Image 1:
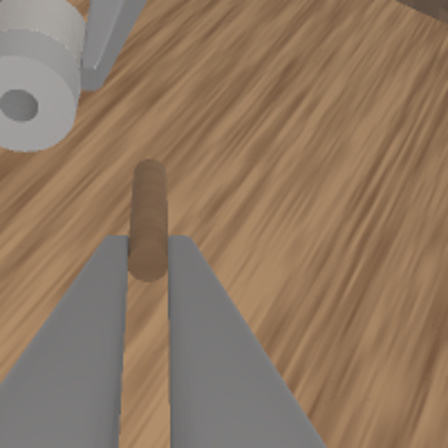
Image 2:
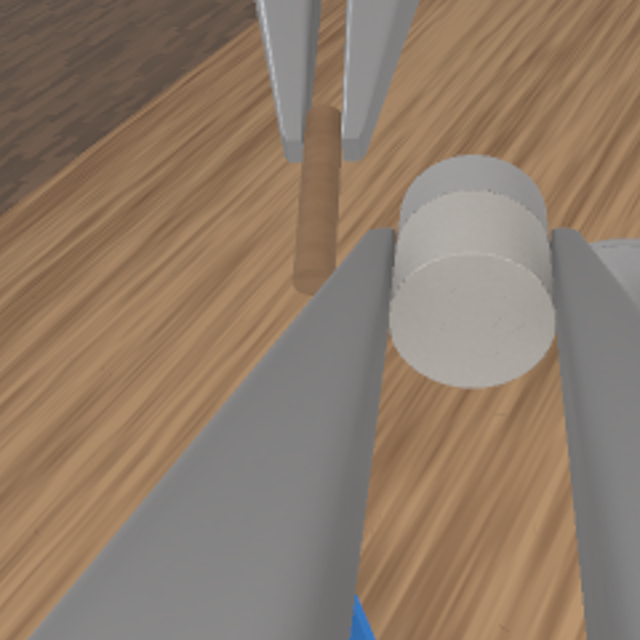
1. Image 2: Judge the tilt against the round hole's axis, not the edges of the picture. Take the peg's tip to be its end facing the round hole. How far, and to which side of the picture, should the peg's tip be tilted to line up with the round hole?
5° to the left

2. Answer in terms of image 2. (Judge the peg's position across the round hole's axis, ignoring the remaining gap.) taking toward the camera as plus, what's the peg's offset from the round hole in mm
-15.7 mm

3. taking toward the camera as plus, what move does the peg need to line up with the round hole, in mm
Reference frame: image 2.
+15.7 mm

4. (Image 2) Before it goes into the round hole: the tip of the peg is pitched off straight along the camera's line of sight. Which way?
Away from the lens

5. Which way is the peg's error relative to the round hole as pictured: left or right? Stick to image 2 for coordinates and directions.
Left

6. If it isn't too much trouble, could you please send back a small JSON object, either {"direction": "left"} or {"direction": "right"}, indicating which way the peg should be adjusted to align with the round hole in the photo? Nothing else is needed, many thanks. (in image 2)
{"direction": "right"}
